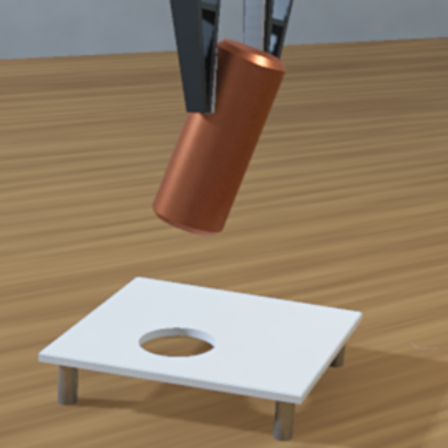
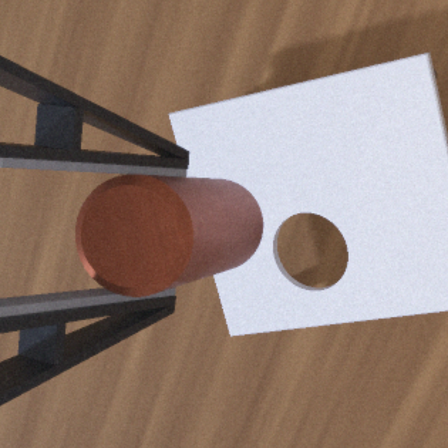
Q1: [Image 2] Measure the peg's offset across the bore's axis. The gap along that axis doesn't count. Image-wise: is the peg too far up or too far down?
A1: Too far up

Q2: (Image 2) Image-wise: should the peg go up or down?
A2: Down

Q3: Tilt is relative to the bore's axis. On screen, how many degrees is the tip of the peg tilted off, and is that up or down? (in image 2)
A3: 13°, down

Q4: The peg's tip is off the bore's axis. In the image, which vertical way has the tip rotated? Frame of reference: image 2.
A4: Down

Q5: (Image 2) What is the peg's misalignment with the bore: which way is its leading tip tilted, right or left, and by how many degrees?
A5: Left, 12 degrees

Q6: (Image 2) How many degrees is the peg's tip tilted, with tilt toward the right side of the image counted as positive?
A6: -12°

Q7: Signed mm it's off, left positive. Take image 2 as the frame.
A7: 9.1 mm
